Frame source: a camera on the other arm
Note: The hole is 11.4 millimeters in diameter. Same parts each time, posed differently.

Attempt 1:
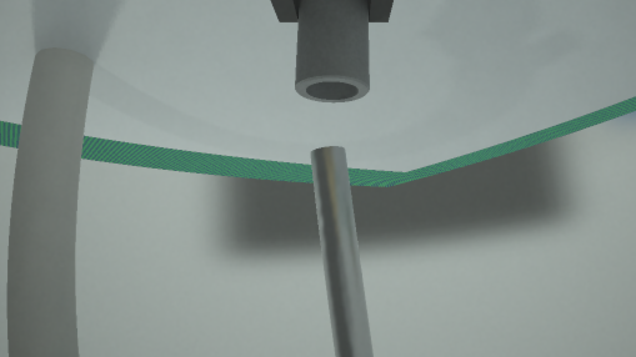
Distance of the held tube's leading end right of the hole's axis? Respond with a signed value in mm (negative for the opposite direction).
-0.8

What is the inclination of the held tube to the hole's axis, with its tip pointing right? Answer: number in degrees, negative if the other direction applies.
-7

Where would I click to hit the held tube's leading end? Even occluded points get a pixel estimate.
x=327, y=151

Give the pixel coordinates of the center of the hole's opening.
x=332, y=91

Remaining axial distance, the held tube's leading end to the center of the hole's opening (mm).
13.1 mm

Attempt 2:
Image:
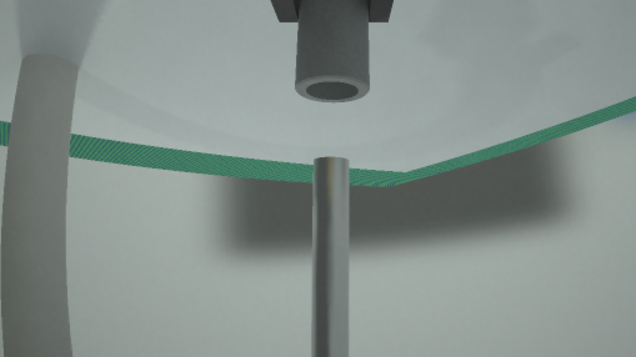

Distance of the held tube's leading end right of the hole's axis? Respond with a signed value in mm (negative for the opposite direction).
0.0

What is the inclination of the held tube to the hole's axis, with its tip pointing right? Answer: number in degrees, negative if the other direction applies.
0

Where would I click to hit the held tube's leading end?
x=331, y=160

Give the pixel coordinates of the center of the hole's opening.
x=332, y=91

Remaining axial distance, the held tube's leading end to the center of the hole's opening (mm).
15.2 mm

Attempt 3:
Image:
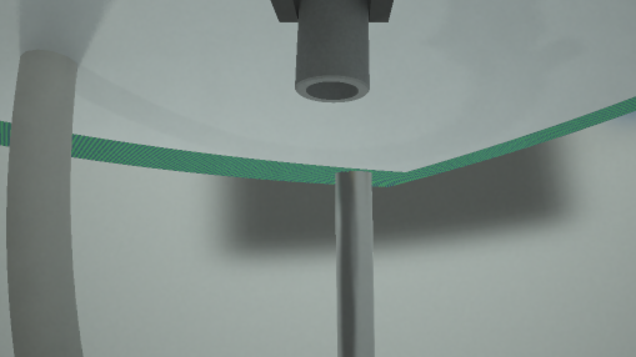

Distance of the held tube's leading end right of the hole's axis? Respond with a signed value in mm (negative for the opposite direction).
4.5

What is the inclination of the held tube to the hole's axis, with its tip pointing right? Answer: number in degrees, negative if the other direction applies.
-1

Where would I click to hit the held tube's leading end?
x=353, y=173

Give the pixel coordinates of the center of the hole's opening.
x=332, y=91

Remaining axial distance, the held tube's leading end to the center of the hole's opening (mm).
18.1 mm

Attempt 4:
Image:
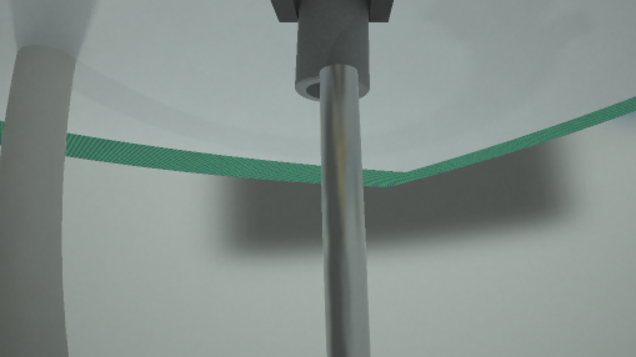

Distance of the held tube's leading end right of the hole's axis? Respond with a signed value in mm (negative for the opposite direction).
1.2

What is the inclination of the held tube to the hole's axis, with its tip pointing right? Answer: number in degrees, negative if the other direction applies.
-2

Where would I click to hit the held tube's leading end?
x=338, y=72

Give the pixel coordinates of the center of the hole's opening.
x=332, y=91

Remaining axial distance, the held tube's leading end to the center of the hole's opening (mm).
0.4 mm

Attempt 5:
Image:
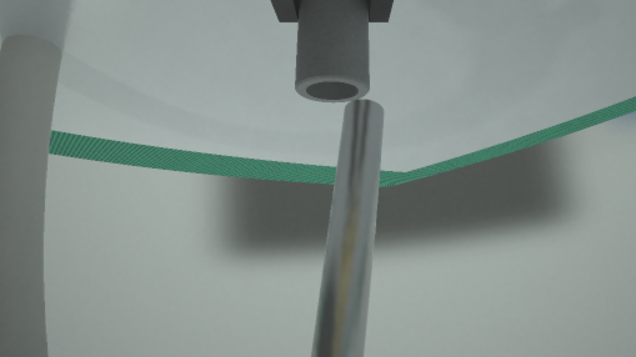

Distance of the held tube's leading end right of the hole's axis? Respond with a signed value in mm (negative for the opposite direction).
6.4

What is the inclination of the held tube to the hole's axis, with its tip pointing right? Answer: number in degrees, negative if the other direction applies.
6

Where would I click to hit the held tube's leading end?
x=364, y=111

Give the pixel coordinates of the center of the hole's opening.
x=332, y=91

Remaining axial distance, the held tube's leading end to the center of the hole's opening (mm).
8.8 mm

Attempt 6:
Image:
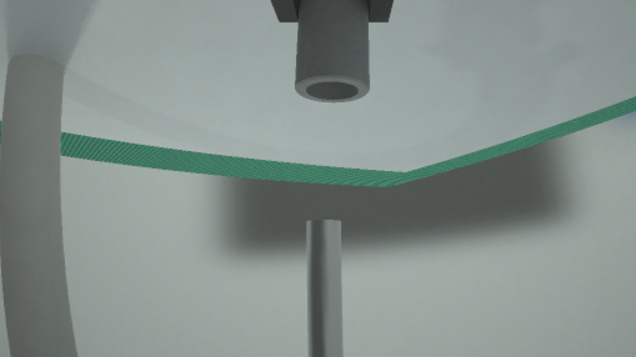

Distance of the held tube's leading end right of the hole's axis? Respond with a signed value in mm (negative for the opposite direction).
-1.5

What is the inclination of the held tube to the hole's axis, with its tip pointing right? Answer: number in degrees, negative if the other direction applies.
-1

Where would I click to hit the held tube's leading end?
x=323, y=221

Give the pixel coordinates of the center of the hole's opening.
x=332, y=91

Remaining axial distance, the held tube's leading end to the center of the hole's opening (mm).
27.3 mm

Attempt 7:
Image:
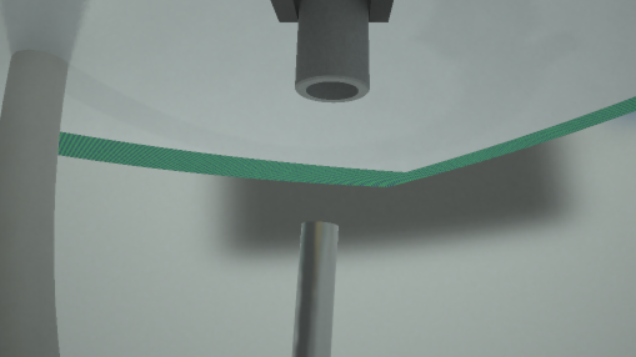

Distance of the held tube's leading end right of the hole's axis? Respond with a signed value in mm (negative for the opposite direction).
-2.1

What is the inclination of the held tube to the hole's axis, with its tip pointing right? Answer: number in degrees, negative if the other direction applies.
3

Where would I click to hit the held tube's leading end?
x=320, y=225

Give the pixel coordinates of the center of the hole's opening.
x=332, y=91

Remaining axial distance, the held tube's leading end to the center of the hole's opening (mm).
28.7 mm
